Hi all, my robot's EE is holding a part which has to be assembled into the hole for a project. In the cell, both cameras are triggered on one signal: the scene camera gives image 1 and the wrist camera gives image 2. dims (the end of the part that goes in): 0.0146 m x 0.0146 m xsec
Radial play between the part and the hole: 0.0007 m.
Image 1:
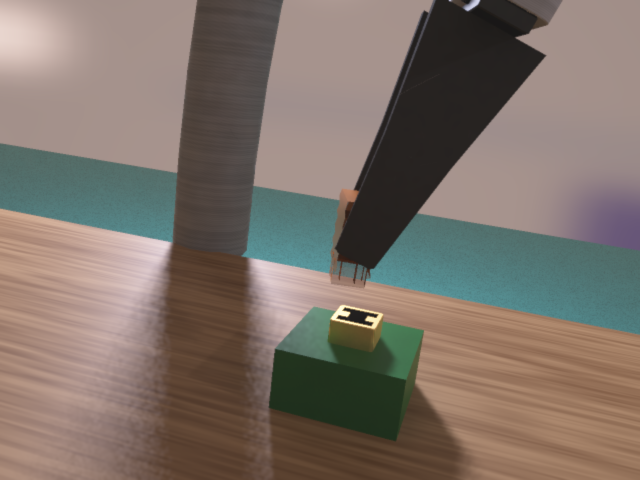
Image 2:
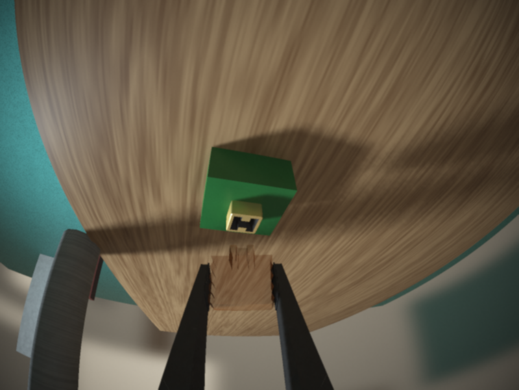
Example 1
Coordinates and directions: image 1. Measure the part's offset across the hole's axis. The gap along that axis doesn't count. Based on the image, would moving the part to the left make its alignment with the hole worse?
Yes
